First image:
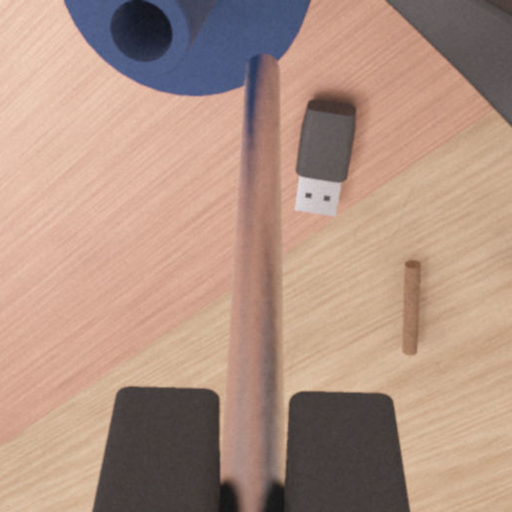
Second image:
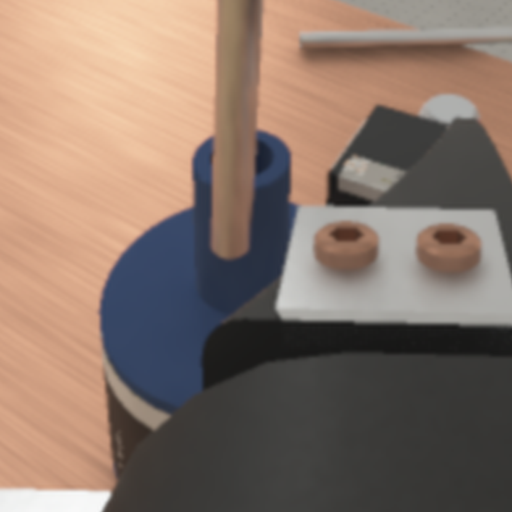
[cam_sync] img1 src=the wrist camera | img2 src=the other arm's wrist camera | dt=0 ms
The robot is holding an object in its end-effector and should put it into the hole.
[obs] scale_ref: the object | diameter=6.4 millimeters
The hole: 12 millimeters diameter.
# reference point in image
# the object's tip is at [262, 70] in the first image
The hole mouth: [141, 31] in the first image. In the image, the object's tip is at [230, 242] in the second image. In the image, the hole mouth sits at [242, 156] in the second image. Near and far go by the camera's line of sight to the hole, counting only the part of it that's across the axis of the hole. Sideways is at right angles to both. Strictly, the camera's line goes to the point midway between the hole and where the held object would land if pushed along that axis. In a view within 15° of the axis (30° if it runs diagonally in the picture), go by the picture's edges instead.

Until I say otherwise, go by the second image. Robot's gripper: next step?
Tilt the object's rear end 8° away from the viewer, pivoting on its tip. Move the object 0.002 m to the right and 0.024 m away from the viewer. Then slide it straight in.
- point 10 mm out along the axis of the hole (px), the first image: [127, 51]
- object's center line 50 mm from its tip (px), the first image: [259, 203]
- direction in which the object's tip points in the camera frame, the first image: [0.02, -0.57, 0.82]
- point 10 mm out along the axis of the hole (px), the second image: [242, 113]
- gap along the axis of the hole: 0.002 m
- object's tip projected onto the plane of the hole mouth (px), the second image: [231, 249]
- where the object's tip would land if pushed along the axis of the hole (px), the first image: [263, 67]
